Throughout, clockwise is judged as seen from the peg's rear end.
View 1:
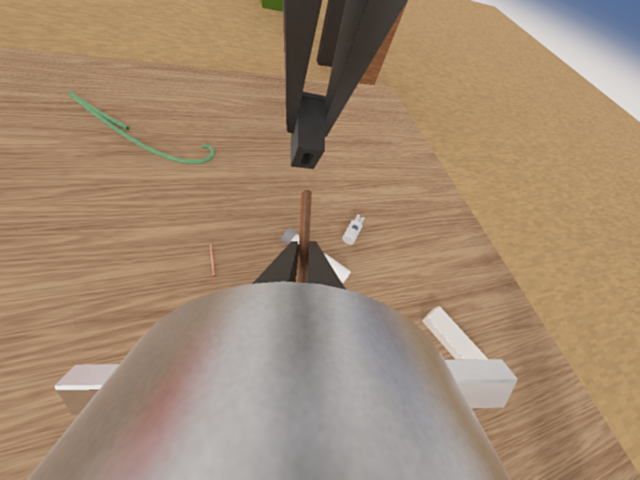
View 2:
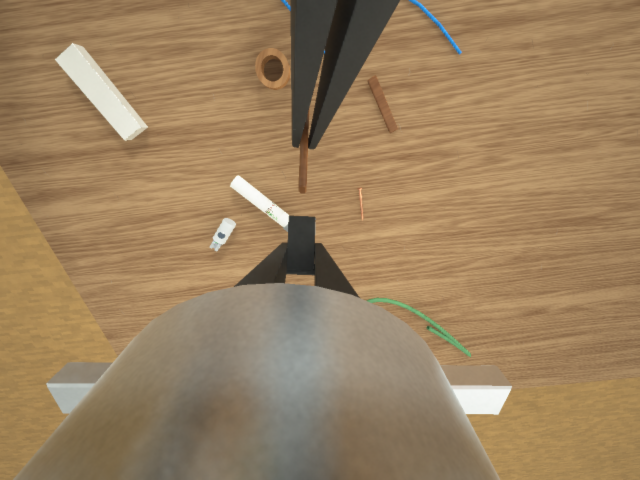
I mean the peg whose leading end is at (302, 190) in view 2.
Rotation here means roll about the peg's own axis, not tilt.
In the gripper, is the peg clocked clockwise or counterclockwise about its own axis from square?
Clockwise
